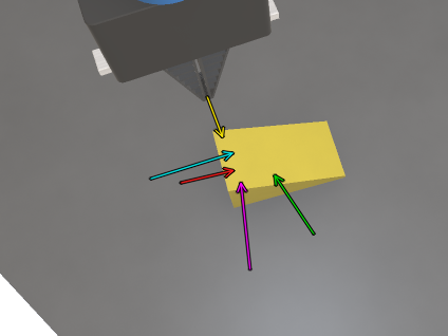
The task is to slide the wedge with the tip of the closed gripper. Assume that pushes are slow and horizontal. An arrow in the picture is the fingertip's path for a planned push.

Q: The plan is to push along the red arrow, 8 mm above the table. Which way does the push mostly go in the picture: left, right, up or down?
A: right

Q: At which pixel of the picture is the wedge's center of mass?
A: [265, 162]

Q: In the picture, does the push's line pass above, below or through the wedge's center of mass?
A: Through it

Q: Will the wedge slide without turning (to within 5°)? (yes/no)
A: yes
